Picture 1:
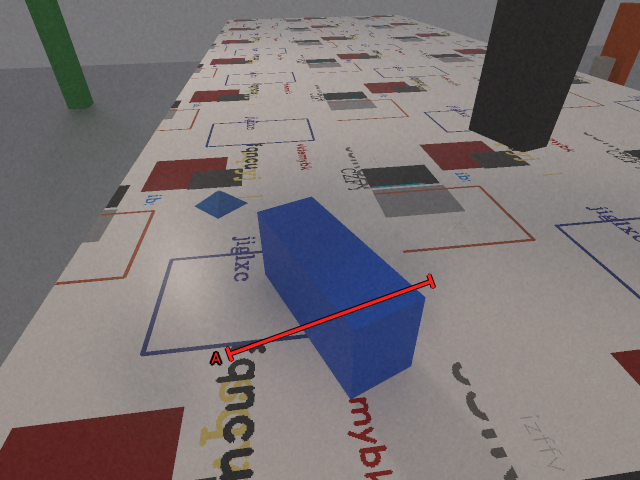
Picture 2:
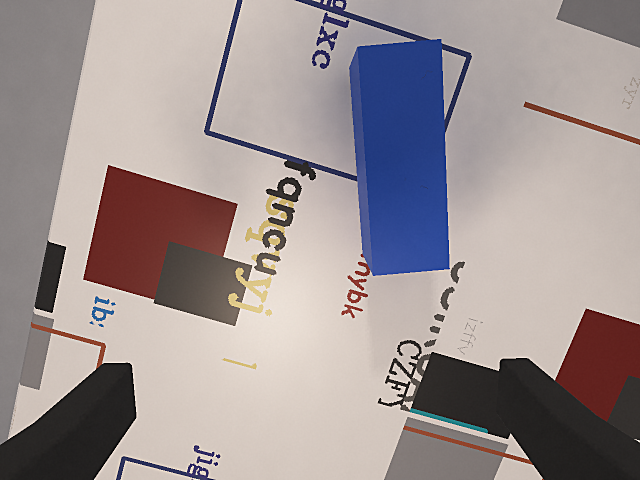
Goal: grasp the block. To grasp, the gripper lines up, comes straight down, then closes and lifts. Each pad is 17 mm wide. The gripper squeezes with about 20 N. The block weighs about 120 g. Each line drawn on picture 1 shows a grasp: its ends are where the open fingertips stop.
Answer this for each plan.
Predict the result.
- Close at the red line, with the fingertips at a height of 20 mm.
It's held firmly, and lifts cleanly.
